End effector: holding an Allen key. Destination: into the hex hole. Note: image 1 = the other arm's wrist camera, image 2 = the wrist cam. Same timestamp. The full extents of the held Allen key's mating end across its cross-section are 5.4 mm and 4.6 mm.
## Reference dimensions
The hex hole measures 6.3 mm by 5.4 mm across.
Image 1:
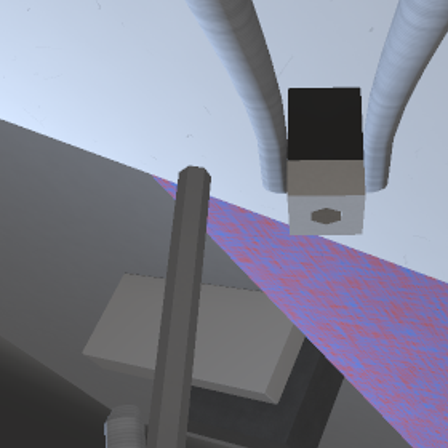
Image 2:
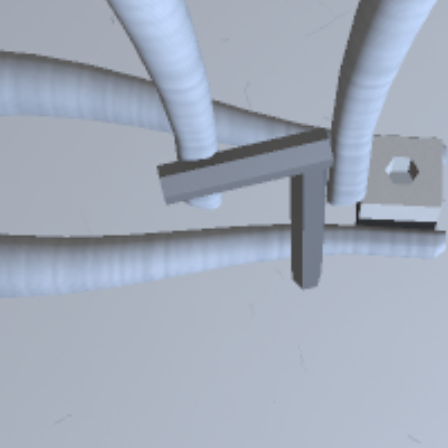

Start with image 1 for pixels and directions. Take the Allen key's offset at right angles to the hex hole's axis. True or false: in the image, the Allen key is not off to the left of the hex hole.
False

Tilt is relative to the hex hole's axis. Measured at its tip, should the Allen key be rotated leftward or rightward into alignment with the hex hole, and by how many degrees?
Leftward, 2°

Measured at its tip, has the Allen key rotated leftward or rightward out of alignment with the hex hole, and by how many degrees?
Rightward, 2°

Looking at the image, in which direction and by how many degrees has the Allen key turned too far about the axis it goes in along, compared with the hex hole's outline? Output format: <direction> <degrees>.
counterclockwise 17

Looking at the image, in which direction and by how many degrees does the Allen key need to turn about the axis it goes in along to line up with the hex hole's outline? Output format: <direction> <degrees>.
clockwise 17

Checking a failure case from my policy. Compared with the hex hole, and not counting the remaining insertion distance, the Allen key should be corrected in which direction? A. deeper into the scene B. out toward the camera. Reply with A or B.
A
